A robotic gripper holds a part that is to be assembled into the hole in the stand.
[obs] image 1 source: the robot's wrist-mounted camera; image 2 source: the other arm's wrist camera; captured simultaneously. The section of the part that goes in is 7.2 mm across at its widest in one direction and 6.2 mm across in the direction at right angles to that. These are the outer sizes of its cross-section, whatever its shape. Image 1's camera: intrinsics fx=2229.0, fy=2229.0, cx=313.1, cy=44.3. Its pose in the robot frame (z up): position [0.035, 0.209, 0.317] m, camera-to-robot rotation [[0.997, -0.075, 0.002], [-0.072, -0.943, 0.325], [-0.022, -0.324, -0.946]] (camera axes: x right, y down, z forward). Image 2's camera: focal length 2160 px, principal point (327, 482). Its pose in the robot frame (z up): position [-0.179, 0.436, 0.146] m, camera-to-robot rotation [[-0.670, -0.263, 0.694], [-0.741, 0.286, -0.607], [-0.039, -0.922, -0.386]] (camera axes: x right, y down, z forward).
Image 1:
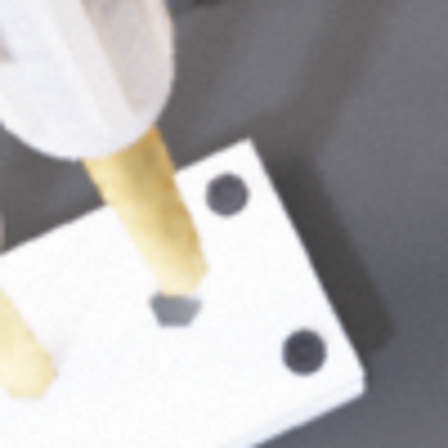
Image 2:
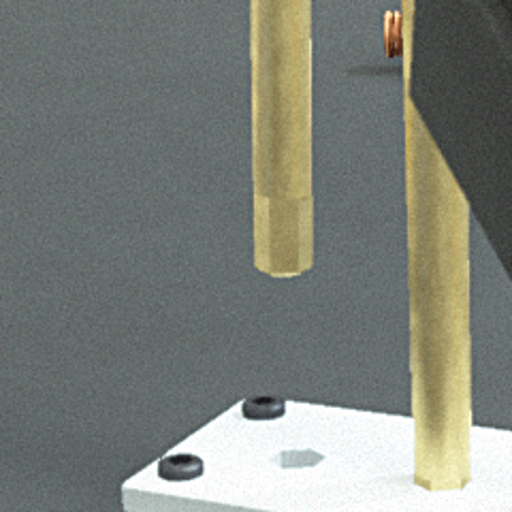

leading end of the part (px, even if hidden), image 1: (181, 267)
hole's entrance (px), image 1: (175, 302)
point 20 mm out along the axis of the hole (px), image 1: (162, 265)
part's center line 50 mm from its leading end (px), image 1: (126, 157)
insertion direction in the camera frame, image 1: [0.02, 0.32, 0.95]
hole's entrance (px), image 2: (297, 459)
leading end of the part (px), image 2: (283, 269)
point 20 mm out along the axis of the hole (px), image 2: (290, 309)
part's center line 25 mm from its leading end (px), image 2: (281, 69)
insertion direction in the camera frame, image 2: [0.04, 0.92, 0.39]
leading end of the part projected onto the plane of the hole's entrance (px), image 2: (292, 450)
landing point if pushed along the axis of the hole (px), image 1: (196, 312)

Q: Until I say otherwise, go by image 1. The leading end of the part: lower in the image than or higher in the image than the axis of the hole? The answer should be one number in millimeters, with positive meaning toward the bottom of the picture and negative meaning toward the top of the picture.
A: +1.3

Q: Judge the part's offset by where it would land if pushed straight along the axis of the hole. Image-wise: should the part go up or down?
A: Up

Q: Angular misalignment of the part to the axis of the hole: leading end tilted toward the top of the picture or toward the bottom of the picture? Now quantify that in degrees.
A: up, 1°

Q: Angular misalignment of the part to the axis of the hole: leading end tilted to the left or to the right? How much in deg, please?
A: right, 1°

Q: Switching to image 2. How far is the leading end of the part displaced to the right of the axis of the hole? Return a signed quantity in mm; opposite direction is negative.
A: -0.6
